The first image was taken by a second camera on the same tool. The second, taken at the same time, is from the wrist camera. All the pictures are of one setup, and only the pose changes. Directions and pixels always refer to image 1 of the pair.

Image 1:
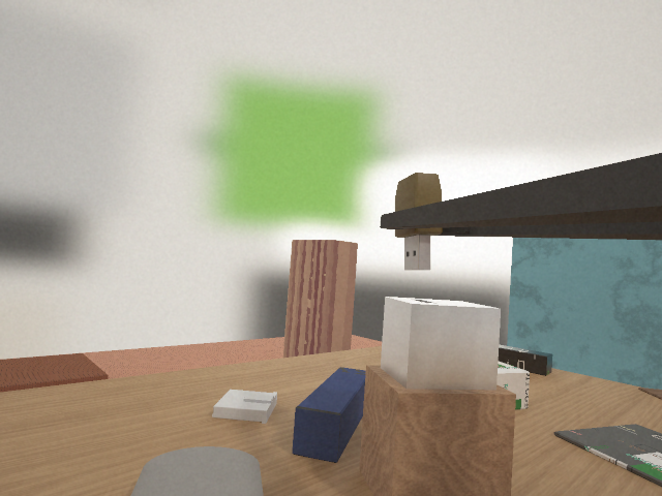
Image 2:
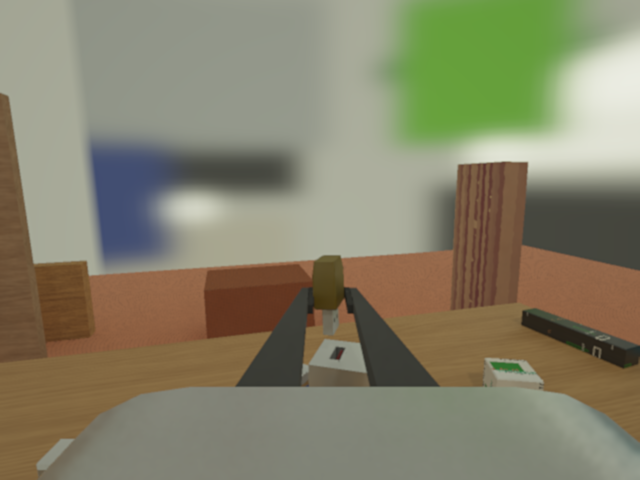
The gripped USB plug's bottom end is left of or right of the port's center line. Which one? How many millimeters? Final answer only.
Left, 3 mm
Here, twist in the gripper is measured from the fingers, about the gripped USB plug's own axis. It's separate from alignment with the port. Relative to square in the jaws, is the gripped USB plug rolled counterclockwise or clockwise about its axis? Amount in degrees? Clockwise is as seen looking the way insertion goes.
Clockwise, 15 degrees
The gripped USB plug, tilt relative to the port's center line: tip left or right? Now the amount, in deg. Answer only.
Right, 3 degrees
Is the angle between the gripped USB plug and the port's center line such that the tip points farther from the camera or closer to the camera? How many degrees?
0 degrees
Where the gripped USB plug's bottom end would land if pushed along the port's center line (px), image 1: (415, 300)

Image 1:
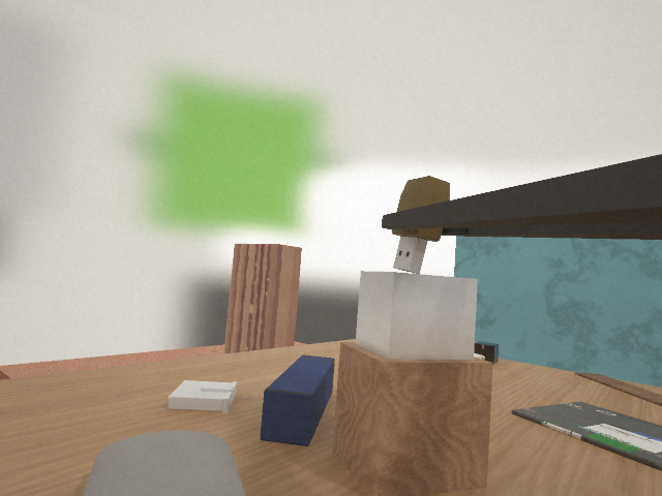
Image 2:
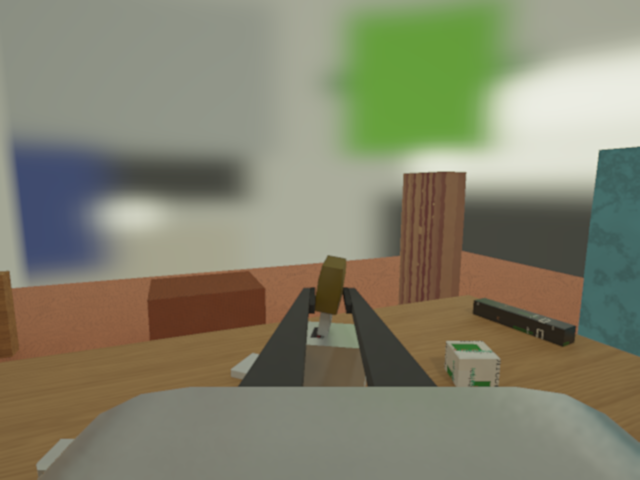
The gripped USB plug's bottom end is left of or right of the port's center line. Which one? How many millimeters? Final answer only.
Right, 2 mm
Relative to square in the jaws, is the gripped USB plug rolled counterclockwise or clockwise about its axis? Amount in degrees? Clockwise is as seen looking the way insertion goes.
Clockwise, 10 degrees
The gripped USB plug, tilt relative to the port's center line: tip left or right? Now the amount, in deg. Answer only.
Left, 10 degrees
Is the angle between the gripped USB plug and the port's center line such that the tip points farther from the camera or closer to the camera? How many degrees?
Farther, 1 degree
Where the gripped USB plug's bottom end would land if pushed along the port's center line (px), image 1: (405, 273)
